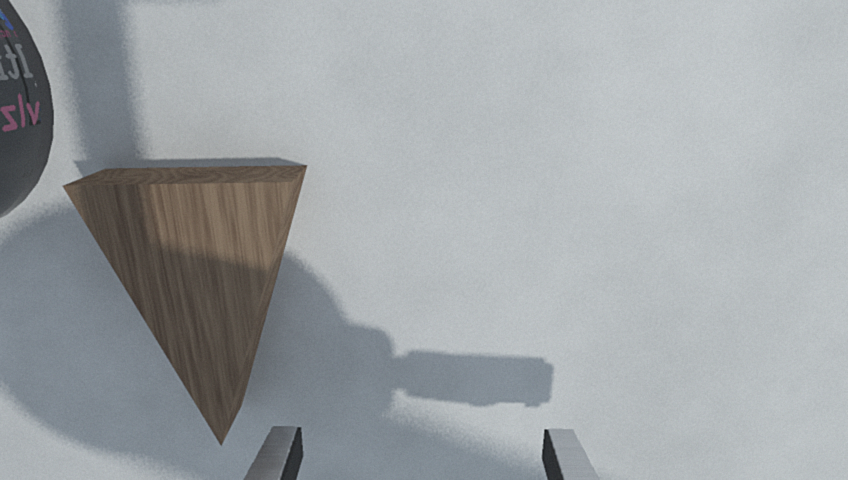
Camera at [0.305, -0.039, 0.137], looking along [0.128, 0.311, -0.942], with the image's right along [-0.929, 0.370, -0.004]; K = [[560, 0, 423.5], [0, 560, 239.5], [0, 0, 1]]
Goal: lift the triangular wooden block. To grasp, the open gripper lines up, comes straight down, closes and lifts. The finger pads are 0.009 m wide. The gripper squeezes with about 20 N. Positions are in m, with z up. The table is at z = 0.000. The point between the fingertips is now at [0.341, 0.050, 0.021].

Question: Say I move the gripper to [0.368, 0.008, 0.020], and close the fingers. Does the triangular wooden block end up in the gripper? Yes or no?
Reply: No
